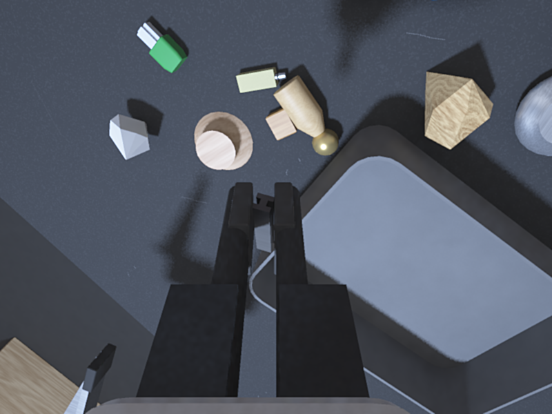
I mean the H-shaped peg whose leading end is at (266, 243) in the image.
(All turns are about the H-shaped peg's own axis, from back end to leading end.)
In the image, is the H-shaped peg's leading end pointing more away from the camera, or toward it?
away

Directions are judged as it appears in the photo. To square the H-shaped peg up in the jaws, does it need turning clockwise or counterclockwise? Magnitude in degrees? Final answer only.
counterclockwise, 17.4°
